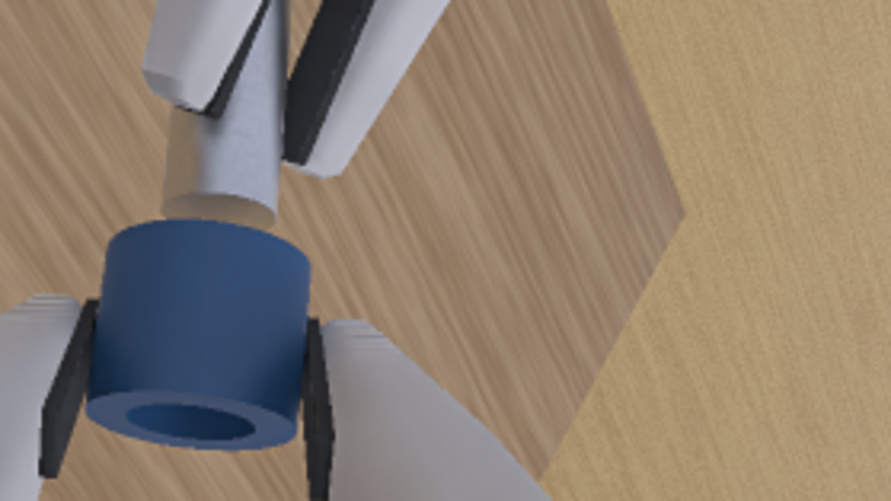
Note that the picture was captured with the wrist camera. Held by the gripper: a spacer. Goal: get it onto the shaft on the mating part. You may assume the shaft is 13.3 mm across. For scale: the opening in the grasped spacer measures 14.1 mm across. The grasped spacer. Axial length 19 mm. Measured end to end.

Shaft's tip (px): [218, 215]
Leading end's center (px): [209, 258]
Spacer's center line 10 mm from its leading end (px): [199, 343]
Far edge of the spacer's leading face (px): [206, 293]
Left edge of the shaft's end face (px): [160, 210]
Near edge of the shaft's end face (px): [220, 193]
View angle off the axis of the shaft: 69°
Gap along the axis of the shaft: 5.5 mm
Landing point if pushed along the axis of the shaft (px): [213, 212]
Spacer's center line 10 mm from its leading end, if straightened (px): [201, 343]
